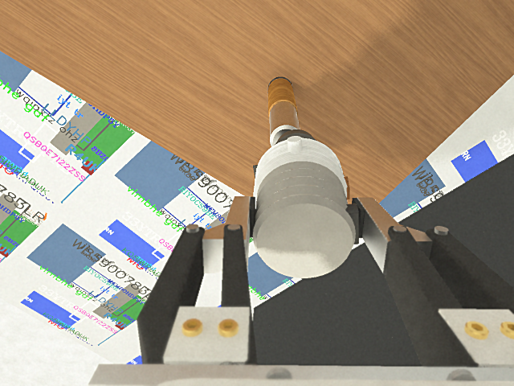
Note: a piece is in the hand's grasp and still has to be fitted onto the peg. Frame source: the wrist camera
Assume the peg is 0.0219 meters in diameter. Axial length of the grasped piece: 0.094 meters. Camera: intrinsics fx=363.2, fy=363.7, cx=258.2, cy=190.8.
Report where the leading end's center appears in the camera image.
(295, 148)

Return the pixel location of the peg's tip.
(286, 141)

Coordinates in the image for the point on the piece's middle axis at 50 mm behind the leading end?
(299, 189)

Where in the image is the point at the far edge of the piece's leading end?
(298, 166)

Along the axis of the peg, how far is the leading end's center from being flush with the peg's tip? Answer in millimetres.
15.7 mm

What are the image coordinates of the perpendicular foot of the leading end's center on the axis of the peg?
(287, 151)

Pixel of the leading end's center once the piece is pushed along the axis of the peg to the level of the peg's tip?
(294, 138)

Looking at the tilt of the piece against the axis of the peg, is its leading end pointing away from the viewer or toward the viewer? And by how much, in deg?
0 degrees

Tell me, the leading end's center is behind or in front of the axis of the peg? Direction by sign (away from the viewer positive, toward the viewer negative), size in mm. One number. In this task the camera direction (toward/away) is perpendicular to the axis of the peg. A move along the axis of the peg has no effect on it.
-1.1

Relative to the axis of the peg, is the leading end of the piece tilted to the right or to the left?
Right

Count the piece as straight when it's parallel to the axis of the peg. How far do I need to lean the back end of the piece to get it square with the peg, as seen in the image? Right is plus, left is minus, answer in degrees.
2°
